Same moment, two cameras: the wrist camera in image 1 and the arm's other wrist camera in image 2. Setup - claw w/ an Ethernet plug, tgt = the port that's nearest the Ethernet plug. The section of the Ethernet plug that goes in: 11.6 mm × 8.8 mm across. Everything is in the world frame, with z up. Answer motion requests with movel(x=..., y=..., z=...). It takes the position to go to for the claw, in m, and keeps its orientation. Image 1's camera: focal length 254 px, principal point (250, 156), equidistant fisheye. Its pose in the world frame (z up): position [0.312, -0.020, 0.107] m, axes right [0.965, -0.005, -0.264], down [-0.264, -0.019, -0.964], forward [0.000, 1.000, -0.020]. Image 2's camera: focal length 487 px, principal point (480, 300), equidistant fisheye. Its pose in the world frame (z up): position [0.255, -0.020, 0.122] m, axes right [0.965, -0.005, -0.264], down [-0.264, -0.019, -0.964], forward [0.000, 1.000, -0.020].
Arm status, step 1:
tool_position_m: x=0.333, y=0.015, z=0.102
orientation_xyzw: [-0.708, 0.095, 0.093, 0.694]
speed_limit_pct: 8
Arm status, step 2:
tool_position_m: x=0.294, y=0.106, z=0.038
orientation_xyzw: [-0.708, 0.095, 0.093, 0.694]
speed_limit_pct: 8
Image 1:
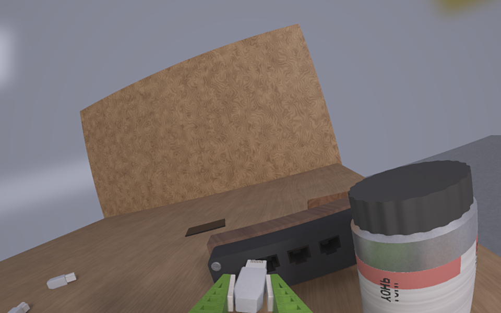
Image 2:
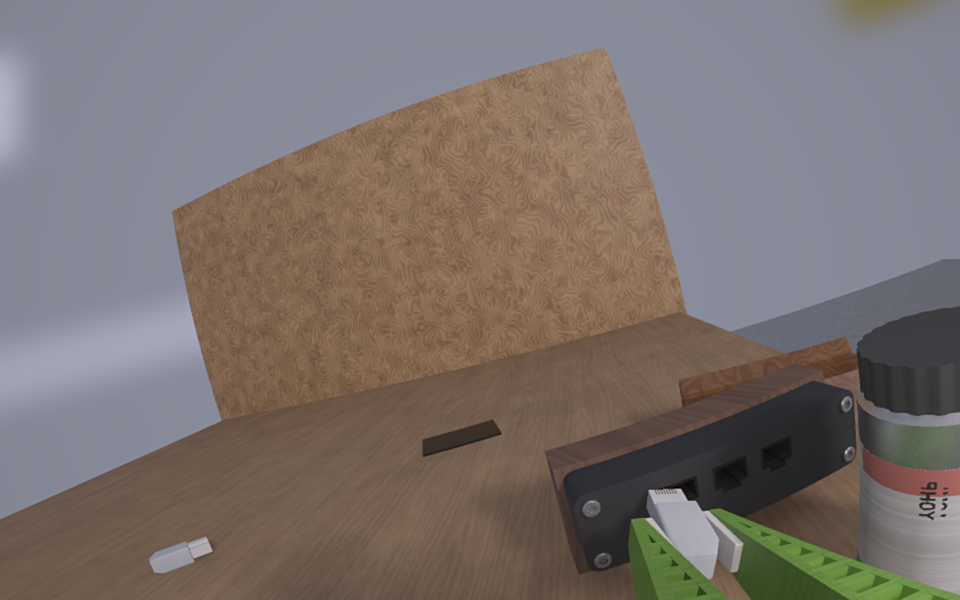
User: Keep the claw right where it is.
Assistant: movel(x=0.294, y=0.106, z=0.038)

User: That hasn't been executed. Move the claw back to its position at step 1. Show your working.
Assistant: Now at x=0.294, y=0.106, z=0.038
Move by x=0.039, y=-0.091, z=0.064
x: 0.294 + 0.039 = 0.333
y: 0.106 - 0.091 = 0.015
z: 0.038 + 0.064 = 0.102
So: movel(x=0.333, y=0.015, z=0.102)

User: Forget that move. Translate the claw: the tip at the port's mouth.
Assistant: movel(x=0.301, y=0.107, z=0.037)
